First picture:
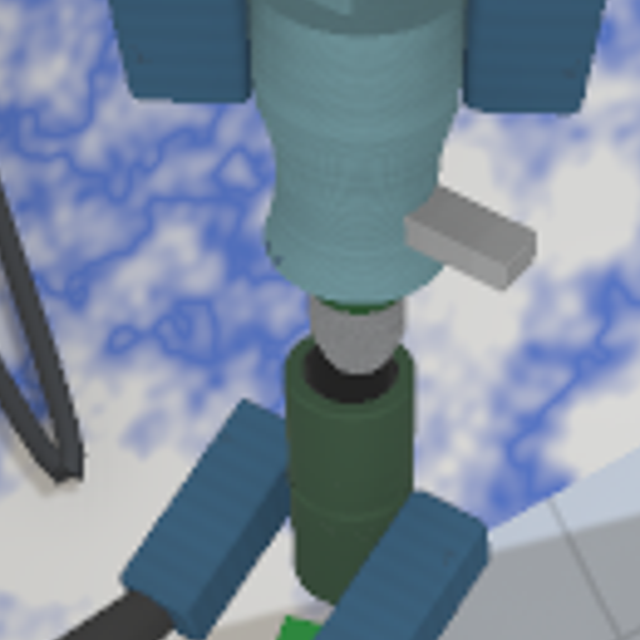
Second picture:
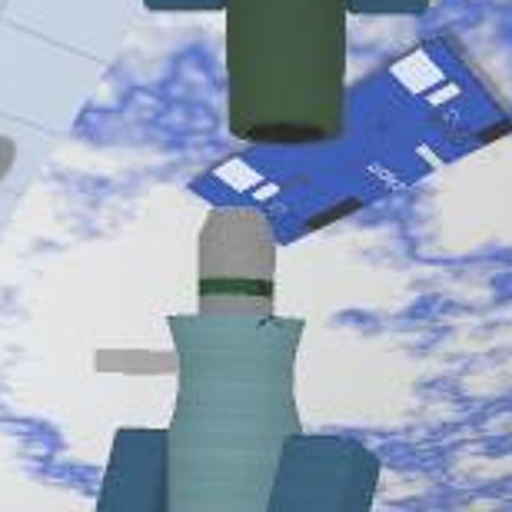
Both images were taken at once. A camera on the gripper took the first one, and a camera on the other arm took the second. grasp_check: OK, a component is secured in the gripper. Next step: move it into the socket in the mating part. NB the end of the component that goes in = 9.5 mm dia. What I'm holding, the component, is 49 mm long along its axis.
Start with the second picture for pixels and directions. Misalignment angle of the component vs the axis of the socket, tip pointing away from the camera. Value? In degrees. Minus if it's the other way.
1
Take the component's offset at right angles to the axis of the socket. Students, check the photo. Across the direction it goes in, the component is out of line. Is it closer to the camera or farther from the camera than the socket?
Closer
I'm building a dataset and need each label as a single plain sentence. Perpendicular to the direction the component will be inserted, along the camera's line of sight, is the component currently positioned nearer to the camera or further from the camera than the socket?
It is positioned nearer to the camera.
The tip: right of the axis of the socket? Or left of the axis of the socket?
Left
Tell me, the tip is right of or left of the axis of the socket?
Left
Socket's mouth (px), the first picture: [350, 369]
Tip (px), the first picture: [357, 350]
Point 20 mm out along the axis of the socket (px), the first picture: [348, 194]
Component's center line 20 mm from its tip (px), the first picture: [357, 160]
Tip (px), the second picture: [236, 210]
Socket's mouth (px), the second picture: [285, 133]
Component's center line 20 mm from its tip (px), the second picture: [236, 382]
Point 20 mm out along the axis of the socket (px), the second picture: [285, 302]
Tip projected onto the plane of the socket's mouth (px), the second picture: [235, 118]
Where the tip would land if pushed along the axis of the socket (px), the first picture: [357, 431]
